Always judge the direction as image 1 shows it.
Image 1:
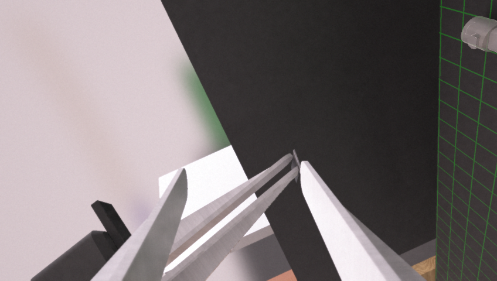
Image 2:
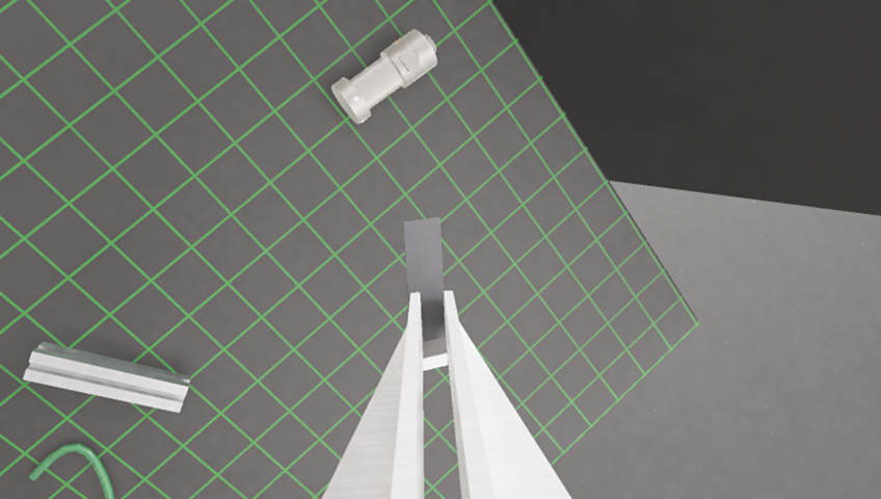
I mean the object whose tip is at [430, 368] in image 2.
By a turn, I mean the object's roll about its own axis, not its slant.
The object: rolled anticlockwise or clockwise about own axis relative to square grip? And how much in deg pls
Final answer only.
22 degrees clockwise
